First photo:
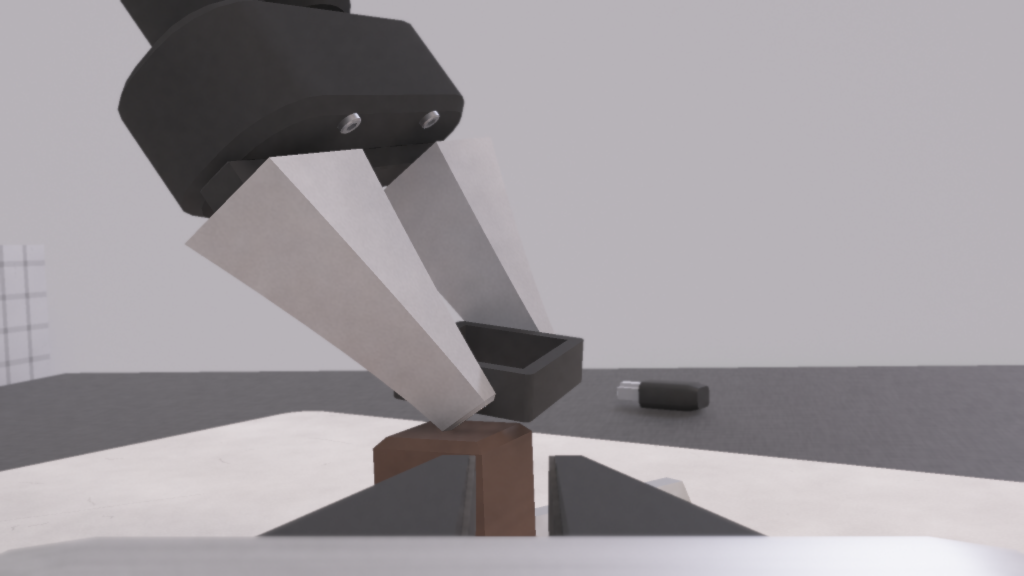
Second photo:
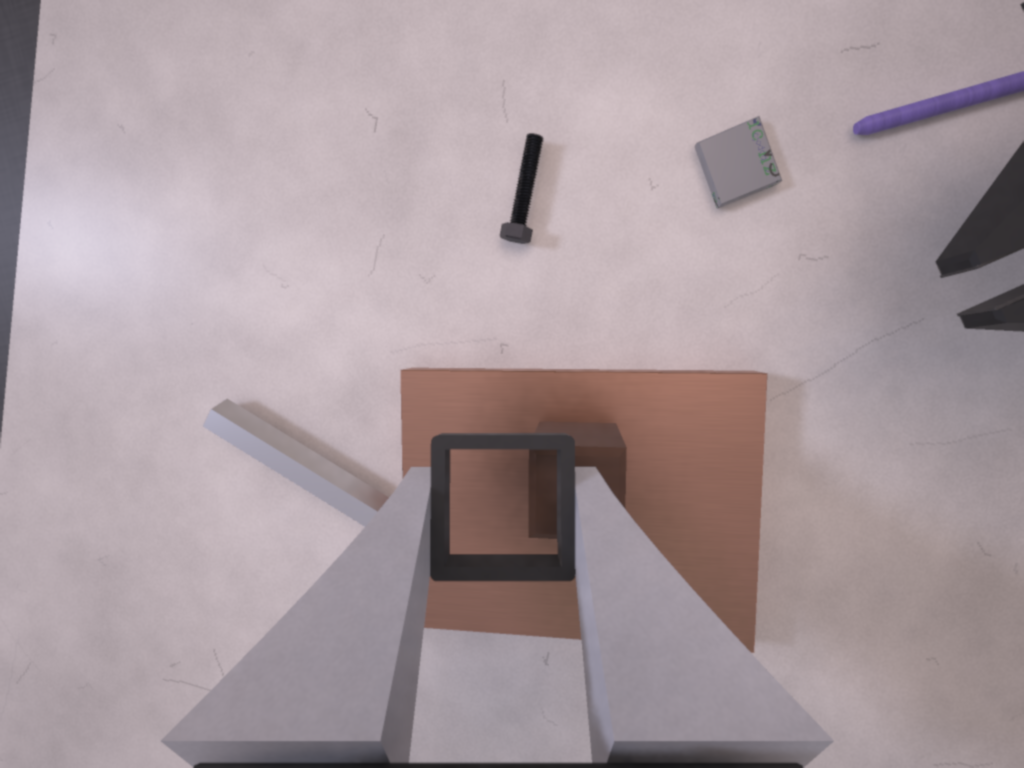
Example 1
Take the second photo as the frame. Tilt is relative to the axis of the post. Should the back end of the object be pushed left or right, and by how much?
Left, 5°
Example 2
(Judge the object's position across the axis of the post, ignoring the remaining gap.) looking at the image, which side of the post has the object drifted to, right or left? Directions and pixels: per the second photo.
left
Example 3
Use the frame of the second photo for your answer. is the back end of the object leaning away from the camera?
no
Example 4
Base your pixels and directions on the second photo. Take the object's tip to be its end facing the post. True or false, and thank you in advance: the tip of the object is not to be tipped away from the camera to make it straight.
True
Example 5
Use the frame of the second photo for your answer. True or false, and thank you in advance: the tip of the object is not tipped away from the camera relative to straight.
False
